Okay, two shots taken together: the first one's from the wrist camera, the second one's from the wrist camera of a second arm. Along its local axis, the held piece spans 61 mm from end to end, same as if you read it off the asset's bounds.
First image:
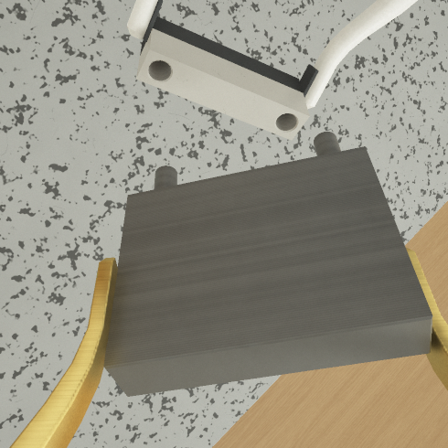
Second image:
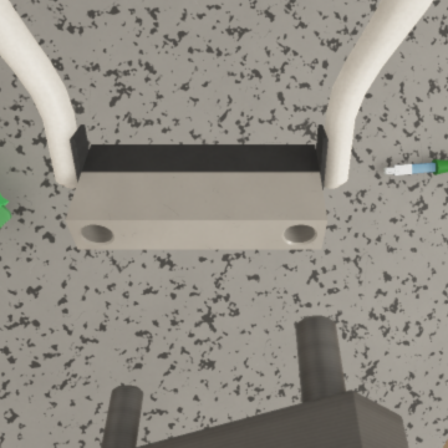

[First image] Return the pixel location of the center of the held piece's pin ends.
[243, 156]
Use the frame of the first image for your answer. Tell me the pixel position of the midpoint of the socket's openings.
[225, 98]
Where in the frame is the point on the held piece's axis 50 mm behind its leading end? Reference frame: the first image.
[261, 310]
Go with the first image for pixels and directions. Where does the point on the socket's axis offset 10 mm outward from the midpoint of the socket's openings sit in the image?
[227, 116]
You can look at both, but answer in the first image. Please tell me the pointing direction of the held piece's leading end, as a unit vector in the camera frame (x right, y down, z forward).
[-0.02, -0.66, 0.75]
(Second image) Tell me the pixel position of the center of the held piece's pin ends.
[210, 360]
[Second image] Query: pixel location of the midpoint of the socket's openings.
[198, 235]
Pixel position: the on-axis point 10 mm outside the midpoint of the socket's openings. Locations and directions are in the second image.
[194, 275]
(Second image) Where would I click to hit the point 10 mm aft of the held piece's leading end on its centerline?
[207, 422]
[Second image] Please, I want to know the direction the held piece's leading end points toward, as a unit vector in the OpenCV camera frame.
[0.00, -0.70, 0.72]
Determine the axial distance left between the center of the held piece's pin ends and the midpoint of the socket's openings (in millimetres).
27.3 mm
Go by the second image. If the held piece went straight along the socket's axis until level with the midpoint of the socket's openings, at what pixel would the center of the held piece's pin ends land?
[216, 234]
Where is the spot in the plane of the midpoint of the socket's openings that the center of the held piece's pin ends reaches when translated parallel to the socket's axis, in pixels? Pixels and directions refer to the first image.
[237, 101]
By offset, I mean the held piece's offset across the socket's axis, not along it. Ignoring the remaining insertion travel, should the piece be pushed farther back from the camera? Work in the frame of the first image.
No.
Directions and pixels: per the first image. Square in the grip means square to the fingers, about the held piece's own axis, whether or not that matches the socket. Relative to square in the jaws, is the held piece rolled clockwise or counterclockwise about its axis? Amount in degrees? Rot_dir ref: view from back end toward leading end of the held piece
Counterclockwise, 13°
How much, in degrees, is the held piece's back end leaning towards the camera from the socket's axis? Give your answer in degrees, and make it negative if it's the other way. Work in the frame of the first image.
0
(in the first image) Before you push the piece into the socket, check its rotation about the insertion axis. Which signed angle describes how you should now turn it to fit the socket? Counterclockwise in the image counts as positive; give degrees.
-40°
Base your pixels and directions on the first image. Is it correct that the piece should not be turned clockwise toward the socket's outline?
No
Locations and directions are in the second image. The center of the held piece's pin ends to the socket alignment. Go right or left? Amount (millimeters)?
Left, 4.0 mm
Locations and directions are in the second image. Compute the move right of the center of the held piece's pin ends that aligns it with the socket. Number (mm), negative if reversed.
-4.0
